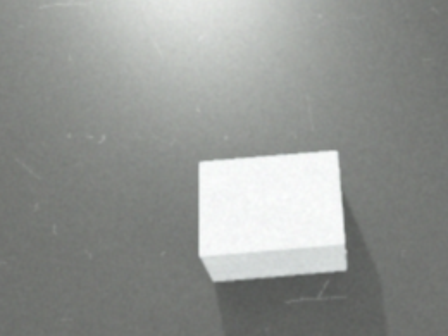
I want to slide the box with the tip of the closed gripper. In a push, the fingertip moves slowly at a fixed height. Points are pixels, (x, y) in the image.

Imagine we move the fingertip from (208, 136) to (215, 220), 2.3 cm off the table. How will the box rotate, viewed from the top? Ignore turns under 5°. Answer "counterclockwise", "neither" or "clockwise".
counterclockwise

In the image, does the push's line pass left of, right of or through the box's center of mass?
Left of it

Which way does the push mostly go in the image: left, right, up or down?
down
